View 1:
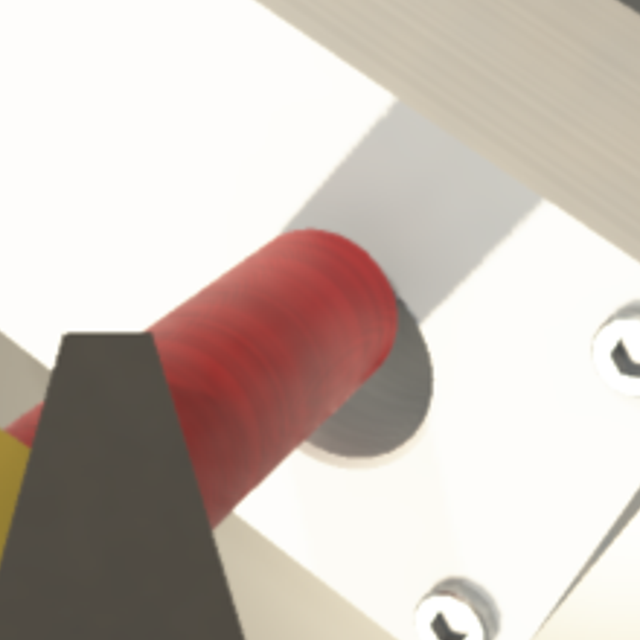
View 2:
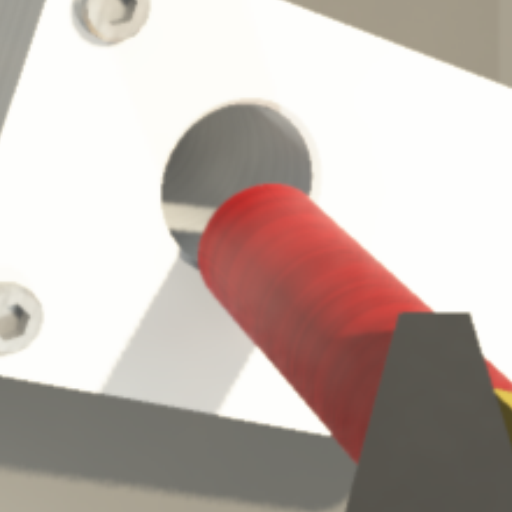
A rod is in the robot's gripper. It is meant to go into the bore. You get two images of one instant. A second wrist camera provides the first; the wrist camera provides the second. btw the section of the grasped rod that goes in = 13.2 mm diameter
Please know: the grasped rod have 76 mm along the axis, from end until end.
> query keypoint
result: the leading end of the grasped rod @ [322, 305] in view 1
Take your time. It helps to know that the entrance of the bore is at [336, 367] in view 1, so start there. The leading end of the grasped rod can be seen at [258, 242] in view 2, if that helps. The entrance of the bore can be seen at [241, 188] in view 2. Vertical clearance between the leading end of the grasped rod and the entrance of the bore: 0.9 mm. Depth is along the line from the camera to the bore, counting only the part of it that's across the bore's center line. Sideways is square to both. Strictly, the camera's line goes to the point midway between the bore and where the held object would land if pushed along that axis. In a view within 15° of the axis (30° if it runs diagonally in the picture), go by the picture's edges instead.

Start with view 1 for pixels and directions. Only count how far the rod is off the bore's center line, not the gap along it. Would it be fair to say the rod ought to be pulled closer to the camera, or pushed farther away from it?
pushed
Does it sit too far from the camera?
No.
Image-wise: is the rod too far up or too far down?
Too far up
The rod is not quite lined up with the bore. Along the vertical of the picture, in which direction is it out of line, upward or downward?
Upward
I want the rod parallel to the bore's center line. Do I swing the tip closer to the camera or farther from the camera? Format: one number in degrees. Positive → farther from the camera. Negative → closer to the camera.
-8
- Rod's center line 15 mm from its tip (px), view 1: [251, 364]
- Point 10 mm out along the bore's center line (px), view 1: [276, 412]
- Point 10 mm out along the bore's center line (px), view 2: [292, 216]
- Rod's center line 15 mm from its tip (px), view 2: [317, 304]
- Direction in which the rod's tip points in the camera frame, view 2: [-0.45, -0.40, 0.80]
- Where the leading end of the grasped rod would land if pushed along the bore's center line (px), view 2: [253, 240]
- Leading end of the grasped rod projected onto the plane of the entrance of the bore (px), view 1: [327, 301]
